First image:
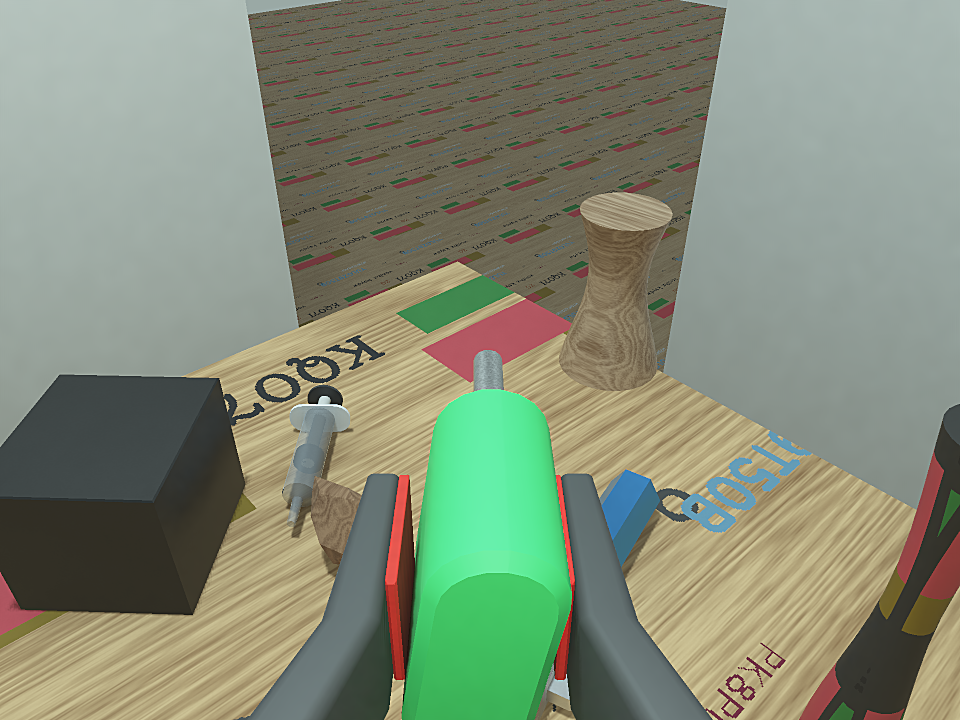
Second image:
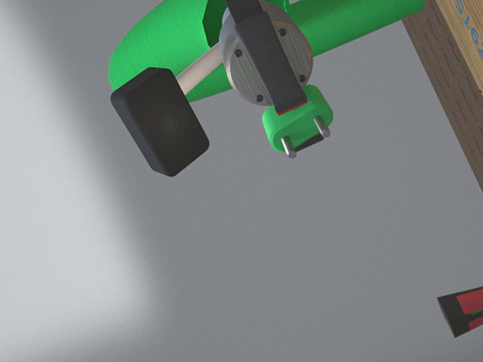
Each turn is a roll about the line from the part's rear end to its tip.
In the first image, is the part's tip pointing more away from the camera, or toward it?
away

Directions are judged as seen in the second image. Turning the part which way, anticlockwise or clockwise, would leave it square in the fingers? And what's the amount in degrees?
clockwise, 8.8°
